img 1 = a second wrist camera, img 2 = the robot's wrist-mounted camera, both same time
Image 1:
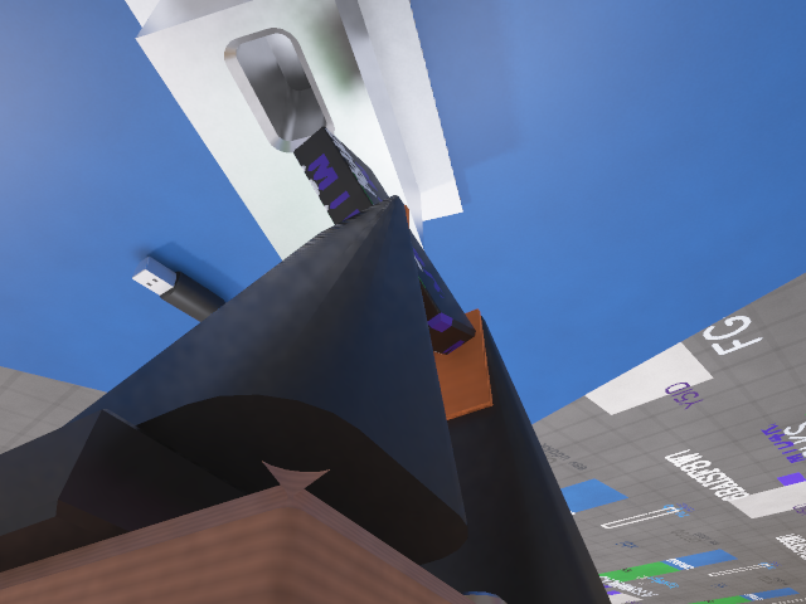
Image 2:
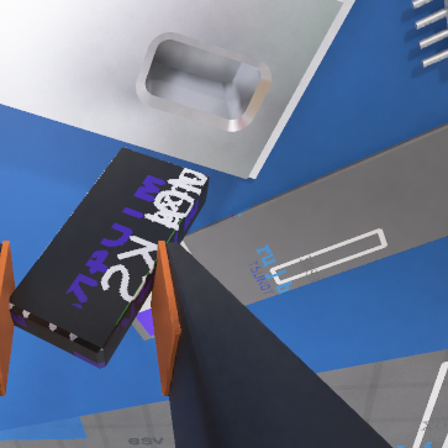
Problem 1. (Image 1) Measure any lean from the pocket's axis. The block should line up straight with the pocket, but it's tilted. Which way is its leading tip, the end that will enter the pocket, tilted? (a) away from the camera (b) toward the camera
b

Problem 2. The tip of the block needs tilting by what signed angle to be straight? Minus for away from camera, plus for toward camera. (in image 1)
-5.3°

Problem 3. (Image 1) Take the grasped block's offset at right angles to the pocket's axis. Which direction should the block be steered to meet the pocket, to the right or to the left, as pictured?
It should be steered to the left.

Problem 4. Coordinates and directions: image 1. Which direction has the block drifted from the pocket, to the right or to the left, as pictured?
It has drifted to the right.

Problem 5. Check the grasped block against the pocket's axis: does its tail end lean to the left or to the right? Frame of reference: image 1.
right

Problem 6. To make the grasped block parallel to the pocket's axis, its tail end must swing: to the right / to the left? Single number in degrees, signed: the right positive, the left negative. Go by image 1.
-29.5

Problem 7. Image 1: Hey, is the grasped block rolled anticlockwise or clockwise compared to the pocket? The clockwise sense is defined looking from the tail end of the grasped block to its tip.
anticlockwise

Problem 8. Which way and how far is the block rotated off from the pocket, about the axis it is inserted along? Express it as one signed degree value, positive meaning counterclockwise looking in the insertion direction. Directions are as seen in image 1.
+14.8°
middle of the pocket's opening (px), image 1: (282, 96)
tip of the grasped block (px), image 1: (333, 159)
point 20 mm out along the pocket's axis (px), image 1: (270, 149)
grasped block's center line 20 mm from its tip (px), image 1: (380, 234)
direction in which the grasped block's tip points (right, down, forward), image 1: [-0.48, -0.79, 0.38]
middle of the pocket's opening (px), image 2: (202, 84)
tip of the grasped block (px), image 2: (165, 172)
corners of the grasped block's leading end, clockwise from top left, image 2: (125, 147), (208, 174), (205, 197), (126, 170)
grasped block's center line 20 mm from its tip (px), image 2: (118, 241)
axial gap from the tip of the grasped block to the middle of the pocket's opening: 22.1 mm
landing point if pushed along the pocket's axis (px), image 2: (165, 126)
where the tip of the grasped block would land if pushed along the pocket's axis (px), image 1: (339, 99)
